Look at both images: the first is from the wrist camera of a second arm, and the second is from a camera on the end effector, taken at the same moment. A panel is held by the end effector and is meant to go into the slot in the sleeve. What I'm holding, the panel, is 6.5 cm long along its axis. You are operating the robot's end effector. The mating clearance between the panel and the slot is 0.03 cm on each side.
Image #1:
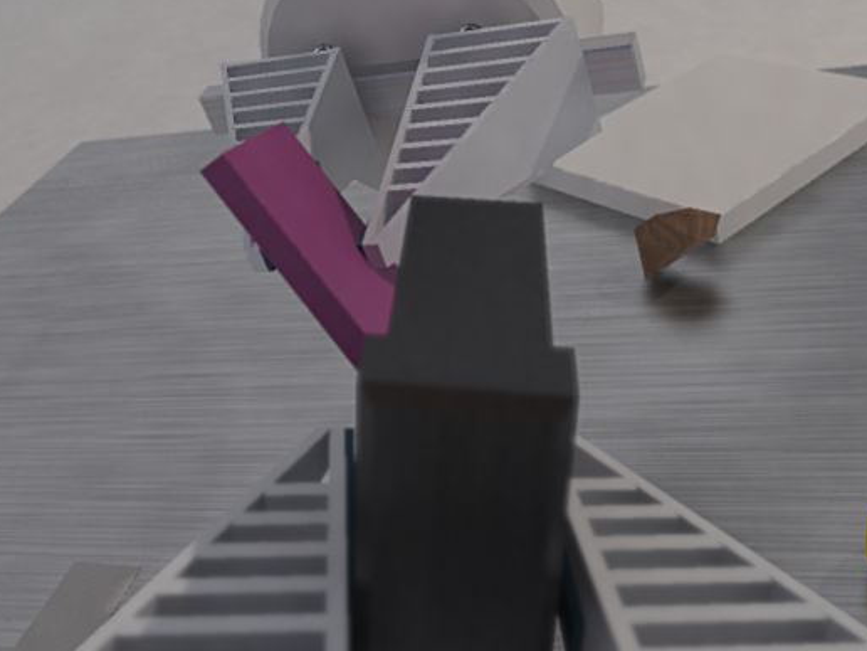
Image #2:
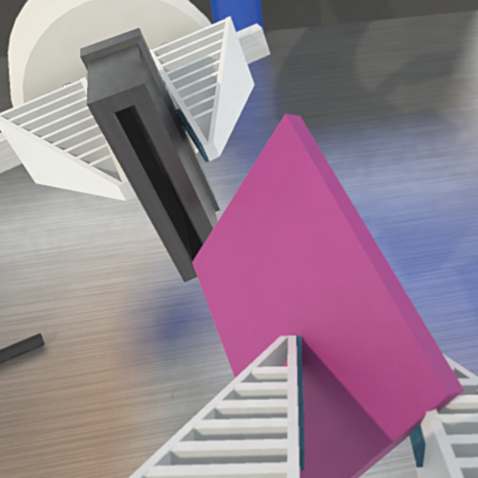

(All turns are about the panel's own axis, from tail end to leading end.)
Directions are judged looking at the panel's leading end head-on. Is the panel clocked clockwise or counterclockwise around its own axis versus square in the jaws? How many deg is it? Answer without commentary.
Counterclockwise, 31 deg
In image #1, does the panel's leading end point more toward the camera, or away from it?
Toward
